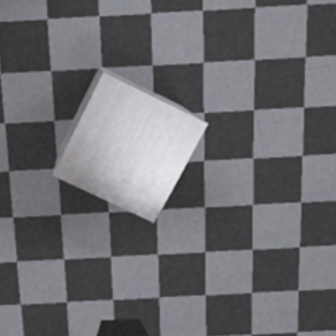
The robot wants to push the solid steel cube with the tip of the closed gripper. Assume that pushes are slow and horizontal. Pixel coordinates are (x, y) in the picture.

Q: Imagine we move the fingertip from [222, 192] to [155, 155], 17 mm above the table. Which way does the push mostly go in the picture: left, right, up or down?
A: left

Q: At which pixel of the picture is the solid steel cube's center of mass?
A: [124, 136]

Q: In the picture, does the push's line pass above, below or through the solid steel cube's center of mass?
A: Through it

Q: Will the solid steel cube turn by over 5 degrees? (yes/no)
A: no
